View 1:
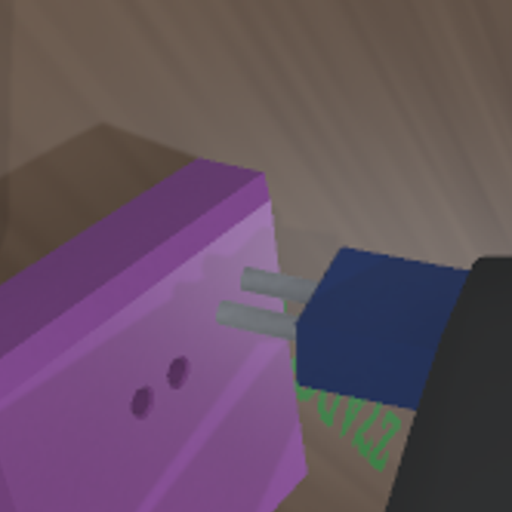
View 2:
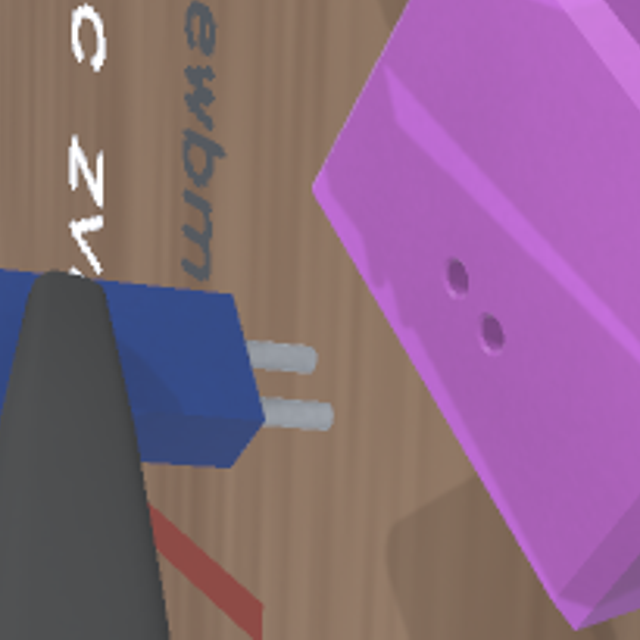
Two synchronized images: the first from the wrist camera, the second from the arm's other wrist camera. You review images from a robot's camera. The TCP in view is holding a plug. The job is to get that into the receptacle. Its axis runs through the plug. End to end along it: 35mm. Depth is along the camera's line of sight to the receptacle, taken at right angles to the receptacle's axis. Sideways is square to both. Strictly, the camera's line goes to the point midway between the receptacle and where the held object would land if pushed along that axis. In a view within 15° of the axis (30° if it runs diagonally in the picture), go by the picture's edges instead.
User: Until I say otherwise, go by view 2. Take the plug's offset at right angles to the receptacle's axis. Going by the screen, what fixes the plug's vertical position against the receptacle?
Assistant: Bring it higher

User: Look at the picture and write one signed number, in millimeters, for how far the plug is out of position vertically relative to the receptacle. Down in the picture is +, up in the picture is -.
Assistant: +3.2 mm

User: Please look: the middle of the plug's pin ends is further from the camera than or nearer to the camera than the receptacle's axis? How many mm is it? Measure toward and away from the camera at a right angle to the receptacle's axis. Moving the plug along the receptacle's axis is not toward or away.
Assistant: Further, 10.5 mm

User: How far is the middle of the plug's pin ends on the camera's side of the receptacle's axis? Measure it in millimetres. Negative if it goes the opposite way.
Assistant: -10.5

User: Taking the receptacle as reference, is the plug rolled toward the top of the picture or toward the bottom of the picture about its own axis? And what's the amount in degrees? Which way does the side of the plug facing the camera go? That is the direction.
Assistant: 0 degrees

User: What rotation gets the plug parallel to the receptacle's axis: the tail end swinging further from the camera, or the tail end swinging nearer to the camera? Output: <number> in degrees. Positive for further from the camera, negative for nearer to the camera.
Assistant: -1

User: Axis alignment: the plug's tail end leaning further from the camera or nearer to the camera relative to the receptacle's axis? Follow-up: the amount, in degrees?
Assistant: Further, 1 degree

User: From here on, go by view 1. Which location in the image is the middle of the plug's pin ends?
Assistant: (233, 294)

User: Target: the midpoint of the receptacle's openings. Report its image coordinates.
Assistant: (161, 387)

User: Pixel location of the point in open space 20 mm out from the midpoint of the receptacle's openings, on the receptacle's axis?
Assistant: (356, 454)

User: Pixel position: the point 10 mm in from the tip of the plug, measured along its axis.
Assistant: (351, 320)

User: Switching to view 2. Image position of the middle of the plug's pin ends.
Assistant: (318, 387)

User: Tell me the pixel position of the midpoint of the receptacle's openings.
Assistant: (472, 306)

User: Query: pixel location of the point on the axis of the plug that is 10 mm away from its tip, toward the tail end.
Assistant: (200, 377)

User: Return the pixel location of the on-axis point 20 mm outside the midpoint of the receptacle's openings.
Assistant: (243, 357)

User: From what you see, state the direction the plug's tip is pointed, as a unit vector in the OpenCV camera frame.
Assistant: [0.90, 0.18, 0.39]

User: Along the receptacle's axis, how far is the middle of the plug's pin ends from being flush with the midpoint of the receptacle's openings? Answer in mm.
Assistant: 8.2 mm

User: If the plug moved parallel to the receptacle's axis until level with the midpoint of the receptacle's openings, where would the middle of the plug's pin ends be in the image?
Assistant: (405, 366)

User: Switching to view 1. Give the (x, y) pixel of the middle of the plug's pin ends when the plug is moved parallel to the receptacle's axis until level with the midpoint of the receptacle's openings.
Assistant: (155, 271)

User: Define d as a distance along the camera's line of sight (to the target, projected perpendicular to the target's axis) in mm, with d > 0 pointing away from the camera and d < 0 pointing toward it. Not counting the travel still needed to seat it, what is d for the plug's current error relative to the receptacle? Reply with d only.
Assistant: -5.7

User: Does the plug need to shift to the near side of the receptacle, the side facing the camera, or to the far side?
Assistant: far
